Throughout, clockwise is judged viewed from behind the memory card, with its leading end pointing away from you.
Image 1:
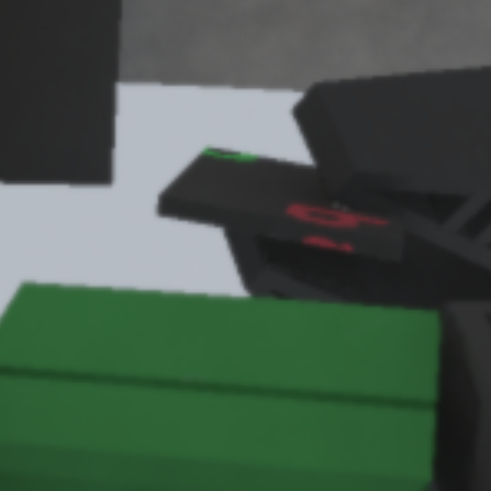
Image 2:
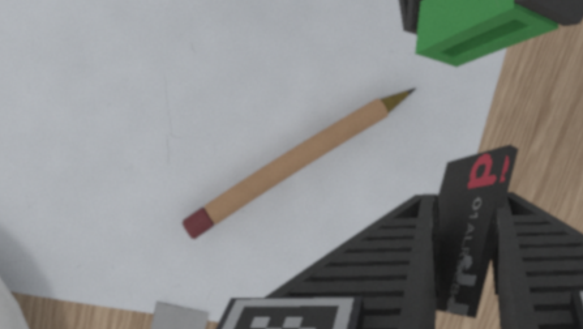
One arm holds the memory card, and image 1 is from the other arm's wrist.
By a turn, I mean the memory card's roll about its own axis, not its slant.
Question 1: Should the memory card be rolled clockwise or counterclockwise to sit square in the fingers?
counterclockwise
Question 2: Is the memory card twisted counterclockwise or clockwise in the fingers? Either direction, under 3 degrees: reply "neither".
clockwise
